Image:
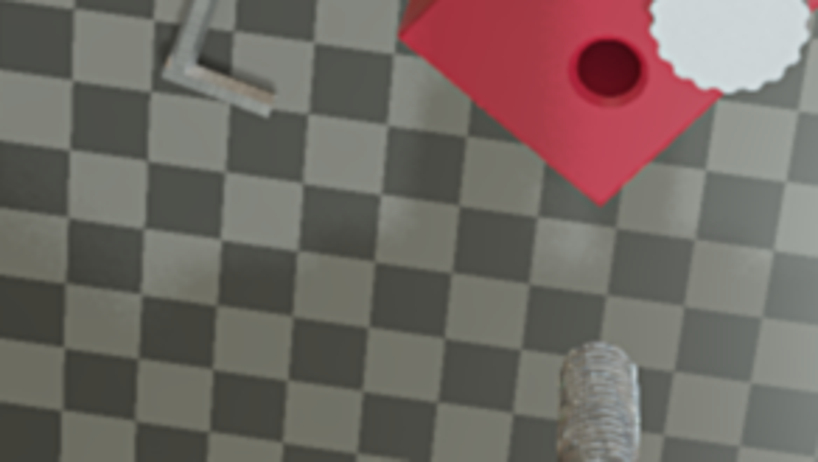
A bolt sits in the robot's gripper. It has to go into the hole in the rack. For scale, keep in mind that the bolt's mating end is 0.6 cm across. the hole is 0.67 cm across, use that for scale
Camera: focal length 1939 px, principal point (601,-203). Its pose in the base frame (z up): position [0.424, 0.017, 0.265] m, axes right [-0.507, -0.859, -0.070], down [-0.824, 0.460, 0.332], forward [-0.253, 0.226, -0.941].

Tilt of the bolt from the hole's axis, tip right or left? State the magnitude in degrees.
4° left
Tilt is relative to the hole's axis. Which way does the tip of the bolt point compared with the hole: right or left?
Left
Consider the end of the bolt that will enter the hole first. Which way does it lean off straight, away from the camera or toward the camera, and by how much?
Away from the camera, 5°
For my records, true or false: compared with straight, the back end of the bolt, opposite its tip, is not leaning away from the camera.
True
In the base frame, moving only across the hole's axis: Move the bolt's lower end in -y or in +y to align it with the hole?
+y
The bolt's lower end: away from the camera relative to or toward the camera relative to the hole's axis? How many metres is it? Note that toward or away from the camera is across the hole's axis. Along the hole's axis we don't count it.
0.0002 m away
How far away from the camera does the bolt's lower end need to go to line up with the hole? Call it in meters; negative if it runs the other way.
-0.0002
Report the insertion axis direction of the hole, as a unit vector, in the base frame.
[0.00, 0.00, -1.00]
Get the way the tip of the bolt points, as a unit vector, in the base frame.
[-0.02, 0.10, -0.99]
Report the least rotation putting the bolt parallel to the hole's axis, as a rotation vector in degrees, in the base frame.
[-6, -1, 0]
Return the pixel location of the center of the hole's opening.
(608,71)
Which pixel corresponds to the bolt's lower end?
(597,374)
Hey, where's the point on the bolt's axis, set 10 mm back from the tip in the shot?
(598,451)
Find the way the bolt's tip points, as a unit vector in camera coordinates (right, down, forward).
[-0.01, -0.27, 0.96]
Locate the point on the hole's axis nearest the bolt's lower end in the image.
(566,367)
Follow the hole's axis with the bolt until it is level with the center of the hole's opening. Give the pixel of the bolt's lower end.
(632,77)
